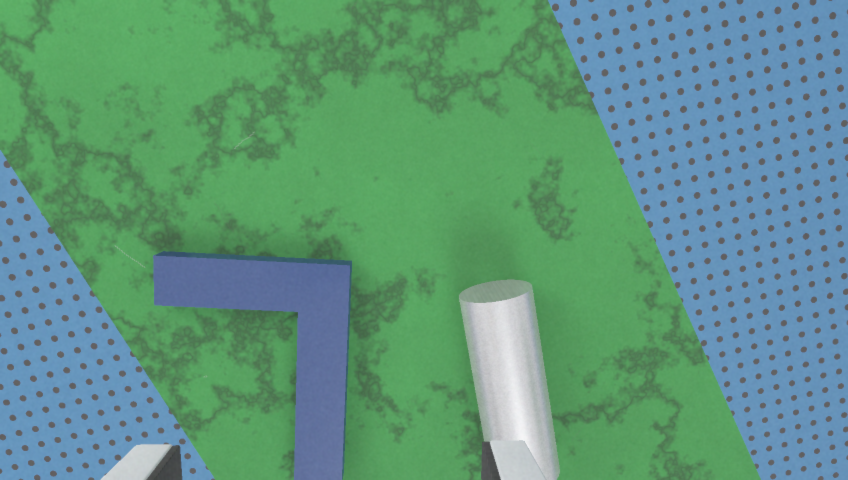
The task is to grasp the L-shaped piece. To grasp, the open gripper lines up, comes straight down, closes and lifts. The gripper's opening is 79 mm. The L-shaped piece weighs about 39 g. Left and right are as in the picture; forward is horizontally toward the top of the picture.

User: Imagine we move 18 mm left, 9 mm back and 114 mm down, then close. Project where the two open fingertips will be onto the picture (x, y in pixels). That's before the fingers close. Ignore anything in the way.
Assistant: [240, 344] and [408, 343]

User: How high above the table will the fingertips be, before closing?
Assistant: 7 mm

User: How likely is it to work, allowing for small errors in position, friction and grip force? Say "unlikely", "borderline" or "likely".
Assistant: likely
